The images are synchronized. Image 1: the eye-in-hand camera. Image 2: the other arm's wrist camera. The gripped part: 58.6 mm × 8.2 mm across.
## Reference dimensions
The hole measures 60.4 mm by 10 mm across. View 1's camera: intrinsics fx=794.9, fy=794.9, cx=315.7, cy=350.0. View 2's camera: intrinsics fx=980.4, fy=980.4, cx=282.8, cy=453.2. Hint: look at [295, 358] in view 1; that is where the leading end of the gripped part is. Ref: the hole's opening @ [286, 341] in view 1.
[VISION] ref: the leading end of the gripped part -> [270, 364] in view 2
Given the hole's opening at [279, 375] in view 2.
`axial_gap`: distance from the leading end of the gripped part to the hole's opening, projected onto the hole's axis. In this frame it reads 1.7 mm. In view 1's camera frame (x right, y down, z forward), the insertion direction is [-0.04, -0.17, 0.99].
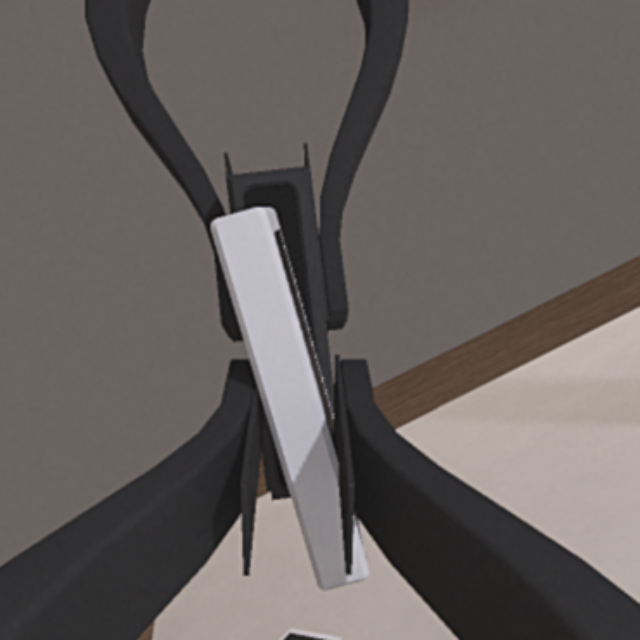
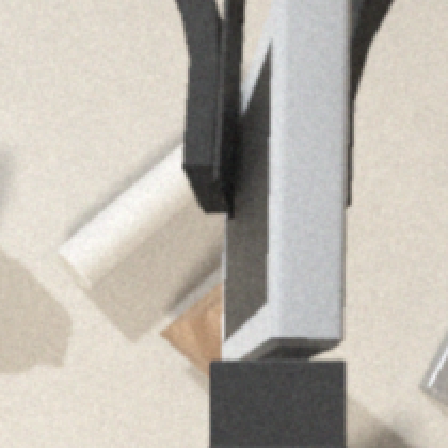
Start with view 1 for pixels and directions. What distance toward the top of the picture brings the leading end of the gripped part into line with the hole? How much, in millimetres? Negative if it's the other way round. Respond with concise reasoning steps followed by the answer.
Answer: Leading end at [295, 358], hole at [286, 341]
Gap along the axis ≈ 1.7 mm
Pushed straight in, it lands at [295, 357]
Its miss has a component of 15.6 px toward the bottom of the picture
Scale that way ≈ 5.0 px/mm
Offset = 15.6 / 5.0 = 3.1 mm
Final answer: +3.1
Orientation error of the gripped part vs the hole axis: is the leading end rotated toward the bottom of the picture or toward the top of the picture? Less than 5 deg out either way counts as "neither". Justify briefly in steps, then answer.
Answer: Leading end at [295, 358]
30 mm back along its center line: [293, 394]
If it were straight, that would be at [297, 392]
The difference has a component of 1.9 px toward the bottom of the picture
At about 6.18 px/mm, that's 1.9 / 6.18 = 0.3 mm
Its tail end leans asin(0.3 / 30) = 1° that way, so its leading end points toward the top of the picture
Final answer: neither
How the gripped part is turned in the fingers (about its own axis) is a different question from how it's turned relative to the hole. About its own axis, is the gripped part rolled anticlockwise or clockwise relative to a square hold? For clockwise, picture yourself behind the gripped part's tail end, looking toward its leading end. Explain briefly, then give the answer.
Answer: Across its leading end, its midline runs from [279, 363] to [311, 354]
Square in the fingers, that would run from [278, 358] to [311, 358]
So it's rolled about 16° anticlockwise
Final answer: anticlockwise
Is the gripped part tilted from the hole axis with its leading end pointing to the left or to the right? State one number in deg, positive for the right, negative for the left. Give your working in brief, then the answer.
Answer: Leading end at [295, 358]
30 mm back along its center line: [293, 394]
If it were straight, that would be at [297, 392]
The difference has a component of 3.3 px to the left
At about 6.32 px/mm, that's 3.3 / 6.32 = 0.5 mm
Its tail end leans asin(0.5 / 30) = 1° that way, so its leading end points to the right
Final answer: +1
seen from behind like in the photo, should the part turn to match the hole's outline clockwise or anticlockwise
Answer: clockwise
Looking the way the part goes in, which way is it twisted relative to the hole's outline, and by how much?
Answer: Counterclockwise, 9°
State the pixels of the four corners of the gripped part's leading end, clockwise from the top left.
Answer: [238, 221], [270, 212], [349, 487], [318, 496]
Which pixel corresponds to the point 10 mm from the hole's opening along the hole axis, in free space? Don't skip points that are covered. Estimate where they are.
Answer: [286, 350]
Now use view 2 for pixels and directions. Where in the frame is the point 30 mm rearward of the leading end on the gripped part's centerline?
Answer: [274, 145]
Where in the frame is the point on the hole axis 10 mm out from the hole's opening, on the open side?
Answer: [279, 301]
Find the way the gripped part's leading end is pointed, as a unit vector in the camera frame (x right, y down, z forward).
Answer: [-0.02, 1.00, 0.02]
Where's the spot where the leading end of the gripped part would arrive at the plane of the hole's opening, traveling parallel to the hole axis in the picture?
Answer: [270, 377]
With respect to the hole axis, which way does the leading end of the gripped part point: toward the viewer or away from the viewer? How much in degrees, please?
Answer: 0 deg
